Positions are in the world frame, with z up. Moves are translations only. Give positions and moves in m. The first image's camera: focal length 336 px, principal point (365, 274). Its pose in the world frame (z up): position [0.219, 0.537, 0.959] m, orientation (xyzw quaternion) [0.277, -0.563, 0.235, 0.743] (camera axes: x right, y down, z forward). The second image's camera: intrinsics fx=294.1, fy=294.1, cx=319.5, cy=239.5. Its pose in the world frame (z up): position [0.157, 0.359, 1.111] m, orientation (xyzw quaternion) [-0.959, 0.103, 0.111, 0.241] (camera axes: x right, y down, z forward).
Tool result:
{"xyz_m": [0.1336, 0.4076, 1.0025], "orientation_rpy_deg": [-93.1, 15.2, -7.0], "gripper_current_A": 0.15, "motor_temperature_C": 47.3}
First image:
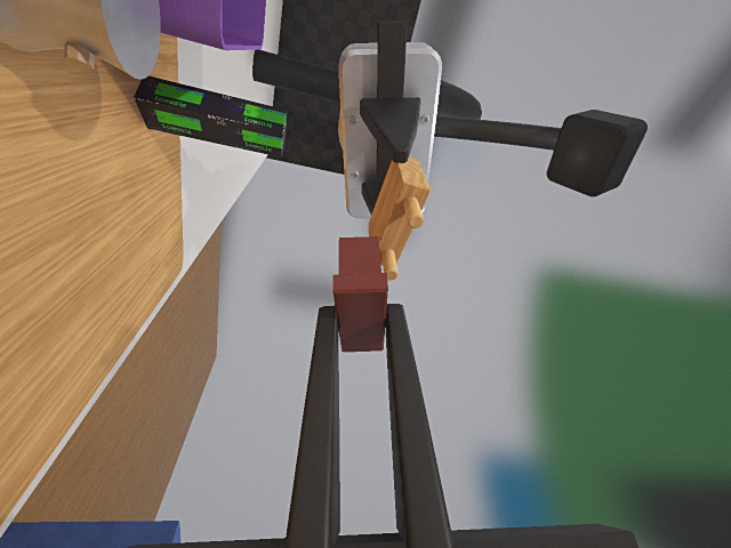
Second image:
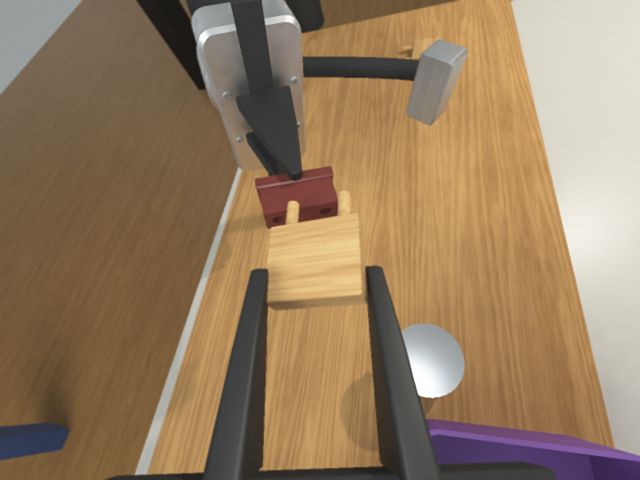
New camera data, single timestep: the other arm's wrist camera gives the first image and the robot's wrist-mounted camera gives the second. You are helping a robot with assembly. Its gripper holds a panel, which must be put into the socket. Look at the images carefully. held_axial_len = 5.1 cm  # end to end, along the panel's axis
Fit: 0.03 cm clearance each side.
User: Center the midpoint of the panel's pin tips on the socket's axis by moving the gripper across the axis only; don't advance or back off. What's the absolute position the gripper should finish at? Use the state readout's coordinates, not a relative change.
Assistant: [0.1216, 0.4070, 0.9886]
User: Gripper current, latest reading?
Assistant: 0.15 A
